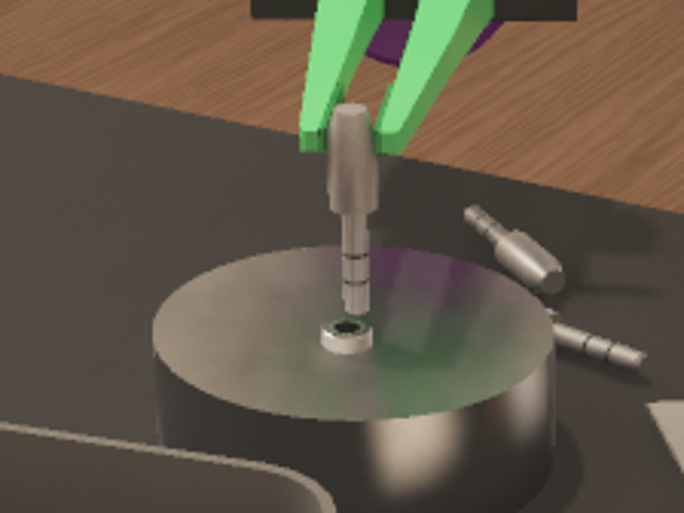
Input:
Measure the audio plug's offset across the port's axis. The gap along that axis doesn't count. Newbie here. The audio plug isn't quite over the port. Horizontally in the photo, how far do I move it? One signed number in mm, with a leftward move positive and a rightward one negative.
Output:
+2.7 mm
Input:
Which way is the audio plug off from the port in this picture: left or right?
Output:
right
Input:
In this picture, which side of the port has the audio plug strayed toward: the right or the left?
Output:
It has strayed toward the right.
